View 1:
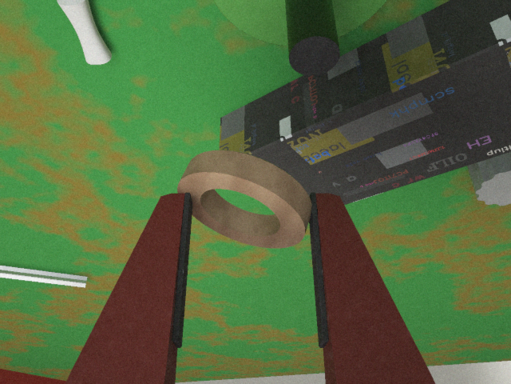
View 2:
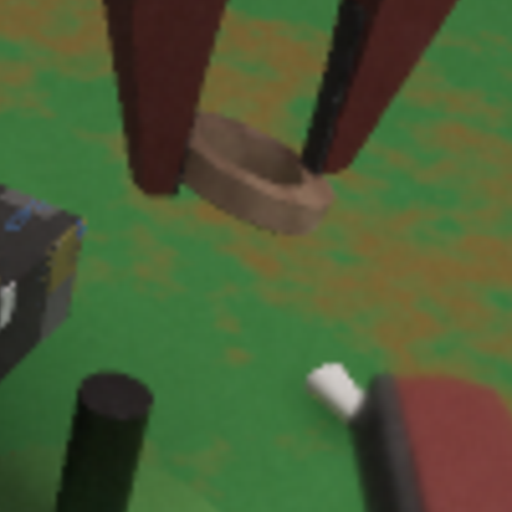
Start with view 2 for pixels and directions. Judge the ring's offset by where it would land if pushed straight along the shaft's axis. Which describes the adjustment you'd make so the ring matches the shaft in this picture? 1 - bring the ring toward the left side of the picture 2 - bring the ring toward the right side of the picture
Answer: 1
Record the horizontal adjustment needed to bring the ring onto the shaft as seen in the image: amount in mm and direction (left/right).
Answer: 10 mm left
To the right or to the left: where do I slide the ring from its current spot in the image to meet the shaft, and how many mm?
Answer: To the left, 10 mm
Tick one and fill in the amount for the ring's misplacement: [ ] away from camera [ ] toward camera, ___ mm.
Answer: Away from camera, 11 mm
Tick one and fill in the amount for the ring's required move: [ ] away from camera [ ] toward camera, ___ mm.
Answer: Toward camera, 11 mm
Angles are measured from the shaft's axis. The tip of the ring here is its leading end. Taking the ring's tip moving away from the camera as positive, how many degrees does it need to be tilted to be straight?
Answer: 11°
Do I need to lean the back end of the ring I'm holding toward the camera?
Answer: Yes.
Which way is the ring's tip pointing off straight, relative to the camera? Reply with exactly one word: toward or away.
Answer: toward
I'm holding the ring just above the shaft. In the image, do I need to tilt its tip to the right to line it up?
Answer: Yes
